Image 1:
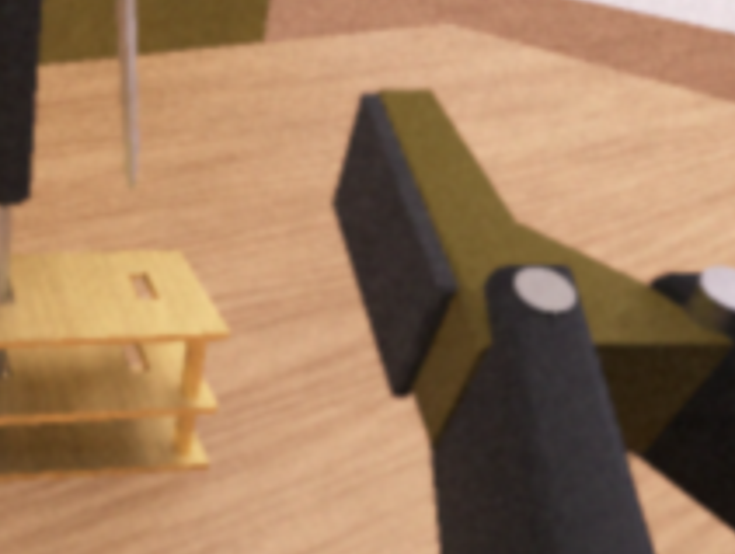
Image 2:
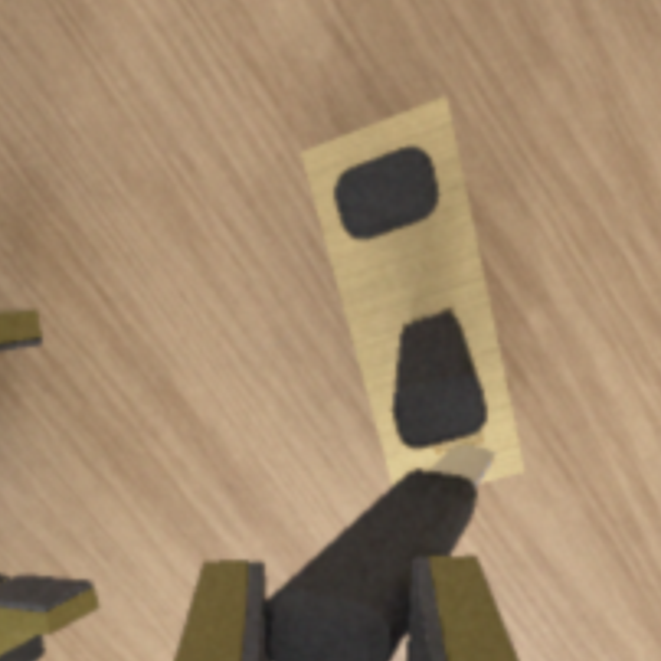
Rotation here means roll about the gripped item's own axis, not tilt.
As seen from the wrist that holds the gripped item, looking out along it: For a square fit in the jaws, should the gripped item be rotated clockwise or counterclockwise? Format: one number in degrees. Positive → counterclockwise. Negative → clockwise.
7
